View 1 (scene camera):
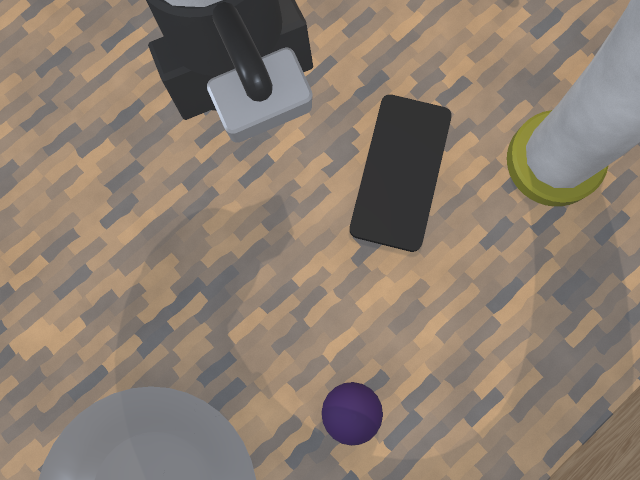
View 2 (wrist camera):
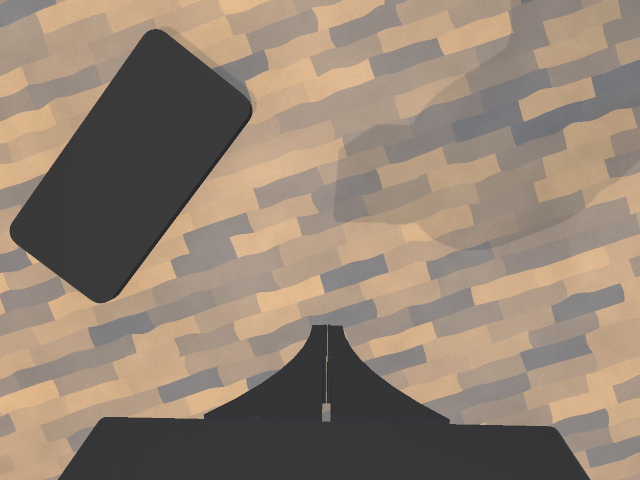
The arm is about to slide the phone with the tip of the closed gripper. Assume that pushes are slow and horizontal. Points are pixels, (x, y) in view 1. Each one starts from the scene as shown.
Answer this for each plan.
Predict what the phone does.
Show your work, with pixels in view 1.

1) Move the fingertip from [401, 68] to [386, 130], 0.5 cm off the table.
Center of mass: [400, 171]
Looking along the push, its line passes 2.3 cm right of the center of mass.
Pushing on the right turns it counterclockwise.
Answer: It slides, and turns counterclockwise by about 10° (seen from above).

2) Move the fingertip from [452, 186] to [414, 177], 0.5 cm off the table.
Center of mass: [400, 171]
Looking along the push, its line passes 0.2 cm left of the center of mass.
That leaves almost no lever to turn it.
Answer: It slides along with almost no turn.

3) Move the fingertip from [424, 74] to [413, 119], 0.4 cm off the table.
Center of mass: [400, 171]
The line of the push goes through the center of mass.
That leaves almost no lever to turn it.
Answer: It slides along with almost no turn.

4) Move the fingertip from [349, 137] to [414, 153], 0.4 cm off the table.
Center of mass: [400, 171]
Looking along the push, its line passes 2.1 cm left of the center of mass.
Pushing on the left turns it clockwise.
Answer: It slides, and turns clockwise by about 30° (seen from above).

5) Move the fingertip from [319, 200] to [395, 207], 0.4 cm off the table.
Center of mass: [400, 171]
Looking along the push, its line passes 3.5 cm right of the center of mass.
Pushing on the right turns it counterclockwise.
Answer: It slides, and turns counterclockwise by about 25° (seen from above).

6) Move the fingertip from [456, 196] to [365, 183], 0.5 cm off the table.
Center of mass: [400, 171]
Looking along the push, its line passes 1.6 cm left of the center of mass.
Pushing on the left turns it clockwise.
Answer: It slides, and turns clockwise by about 45° (seen from above).

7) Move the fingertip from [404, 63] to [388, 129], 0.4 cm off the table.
Center of mass: [400, 171]
Looking along the push, its line passes 2.1 cm right of the center of mass.
Pushing on the right turns it counterclockwise.
Answer: It slides, and turns counterclockwise by about 10° (seen from above).

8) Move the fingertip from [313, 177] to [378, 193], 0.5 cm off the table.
Center of mass: [400, 171]
Looking along the push, its line passes 2.6 cm right of the center of mass.
Pushing on the right turns it counterclockwise.
Answer: It slides, and turns counterclockwise by about 15° (seen from above).
